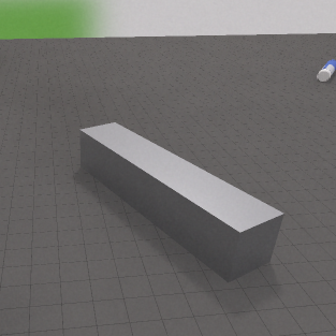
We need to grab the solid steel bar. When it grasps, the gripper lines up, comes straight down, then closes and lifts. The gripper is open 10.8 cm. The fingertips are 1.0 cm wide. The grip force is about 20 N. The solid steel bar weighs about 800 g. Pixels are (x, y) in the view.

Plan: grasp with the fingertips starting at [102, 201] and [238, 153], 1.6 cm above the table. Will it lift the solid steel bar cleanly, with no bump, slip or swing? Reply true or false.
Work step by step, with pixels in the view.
Way in: clear.
The fingers overlap it by 1.2 cm from their tips.
Width at the pads: 2.7 cm
Once gripped, the pads press on it head-on.
Weight: about 800 g
Center of mass: [159, 184], 0.1 cm horizontally from the middle of where it's gripped
The pads can hold that.
Answer: true
